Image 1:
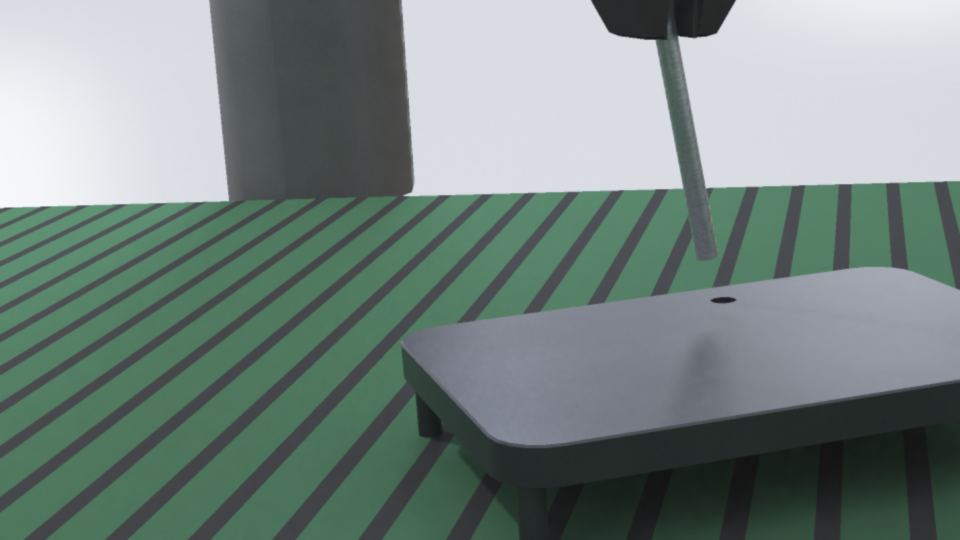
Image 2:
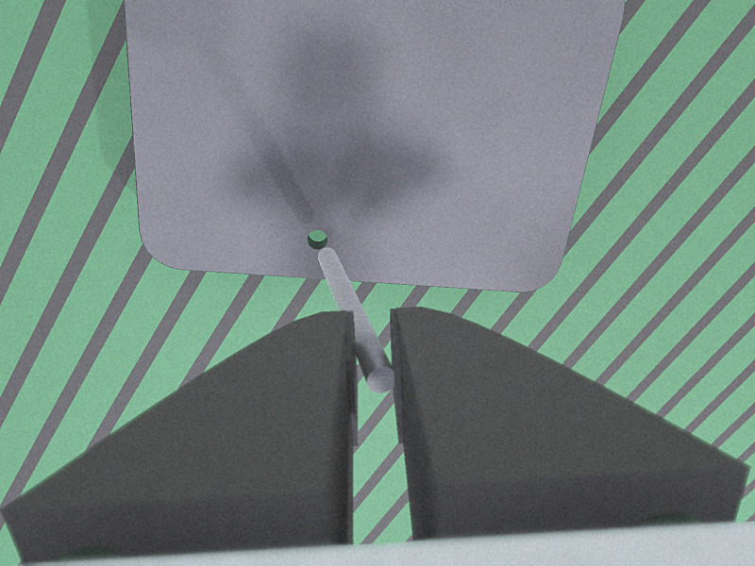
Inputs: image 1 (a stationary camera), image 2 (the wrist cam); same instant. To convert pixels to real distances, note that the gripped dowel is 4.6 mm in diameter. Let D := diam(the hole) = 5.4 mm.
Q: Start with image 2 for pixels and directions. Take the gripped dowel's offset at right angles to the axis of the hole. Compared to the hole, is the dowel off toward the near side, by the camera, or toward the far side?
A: Toward the far side, 1.3 mm.
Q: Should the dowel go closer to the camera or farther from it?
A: Closer
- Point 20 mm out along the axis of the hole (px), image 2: [315, 265]
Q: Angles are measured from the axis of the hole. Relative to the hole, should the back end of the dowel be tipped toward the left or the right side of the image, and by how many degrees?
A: Toward the left side, 9 degrees
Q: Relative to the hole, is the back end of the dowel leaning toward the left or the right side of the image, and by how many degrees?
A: Toward the right side, 9 degrees
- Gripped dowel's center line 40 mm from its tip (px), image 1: [672, 71]
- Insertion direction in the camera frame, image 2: [-0.09, -0.38, 0.92]
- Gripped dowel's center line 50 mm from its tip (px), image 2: [371, 356]
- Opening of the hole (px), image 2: [317, 239]
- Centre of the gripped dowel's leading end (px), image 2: [327, 256]
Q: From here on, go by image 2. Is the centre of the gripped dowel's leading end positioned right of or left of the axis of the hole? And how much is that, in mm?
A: Right, 2.7 mm
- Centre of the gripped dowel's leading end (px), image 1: [707, 257]
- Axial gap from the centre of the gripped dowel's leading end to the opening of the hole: 9.4 mm
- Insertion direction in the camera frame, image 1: [0.07, 0.97, 0.23]
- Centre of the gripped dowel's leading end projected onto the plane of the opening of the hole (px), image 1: [709, 300]
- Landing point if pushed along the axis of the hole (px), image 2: [327, 245]
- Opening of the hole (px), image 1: [723, 300]
